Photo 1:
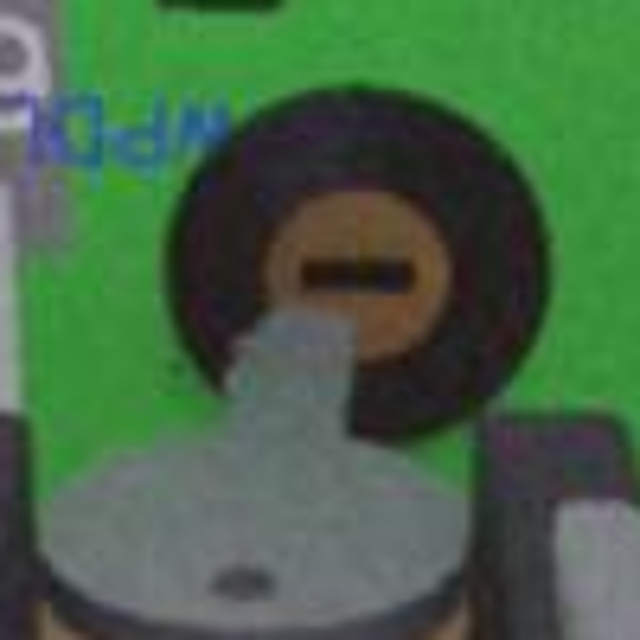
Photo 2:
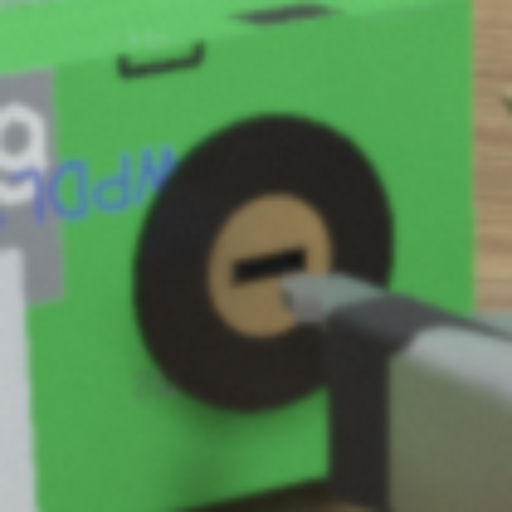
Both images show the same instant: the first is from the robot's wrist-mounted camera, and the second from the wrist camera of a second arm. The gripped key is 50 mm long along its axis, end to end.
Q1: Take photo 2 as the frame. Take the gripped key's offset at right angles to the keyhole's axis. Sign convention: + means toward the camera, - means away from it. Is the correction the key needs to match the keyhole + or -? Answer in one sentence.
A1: The correction is -.
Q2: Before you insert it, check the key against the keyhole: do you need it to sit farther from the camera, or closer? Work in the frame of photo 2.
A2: Farther
